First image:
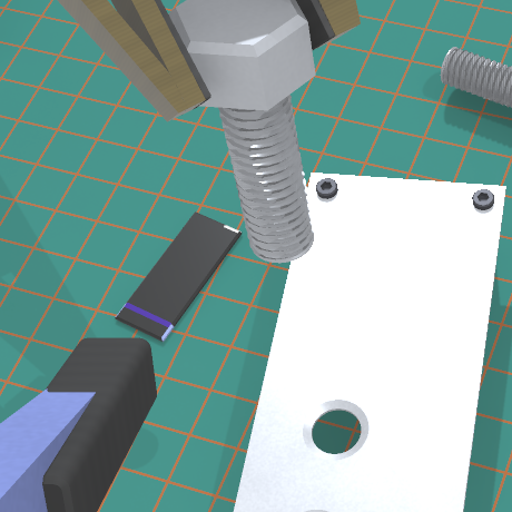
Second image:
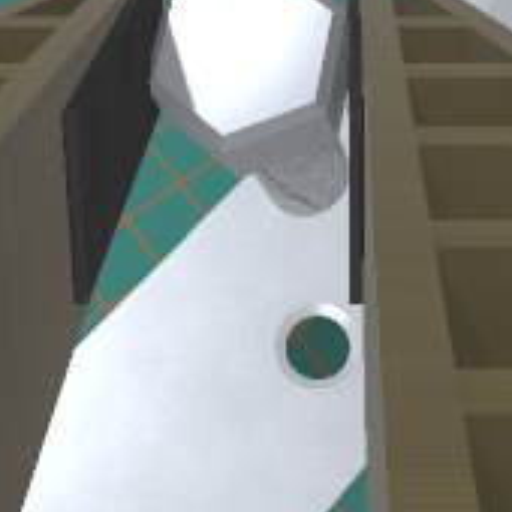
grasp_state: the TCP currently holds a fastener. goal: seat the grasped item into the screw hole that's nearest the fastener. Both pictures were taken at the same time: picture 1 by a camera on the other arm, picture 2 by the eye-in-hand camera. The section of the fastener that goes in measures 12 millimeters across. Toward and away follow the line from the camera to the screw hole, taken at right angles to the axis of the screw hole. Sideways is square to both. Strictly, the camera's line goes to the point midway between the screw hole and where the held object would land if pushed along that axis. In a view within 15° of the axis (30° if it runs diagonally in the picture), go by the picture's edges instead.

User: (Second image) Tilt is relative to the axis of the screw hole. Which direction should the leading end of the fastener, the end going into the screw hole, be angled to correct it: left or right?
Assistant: left
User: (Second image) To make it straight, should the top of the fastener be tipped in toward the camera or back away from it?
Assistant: It should be tipped 9 degrees back away from the camera.
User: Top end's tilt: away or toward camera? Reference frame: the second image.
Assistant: toward
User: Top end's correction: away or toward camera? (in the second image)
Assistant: away
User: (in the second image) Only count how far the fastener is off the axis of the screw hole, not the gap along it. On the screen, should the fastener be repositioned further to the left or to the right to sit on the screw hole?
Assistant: It should be repositioned further to the right.
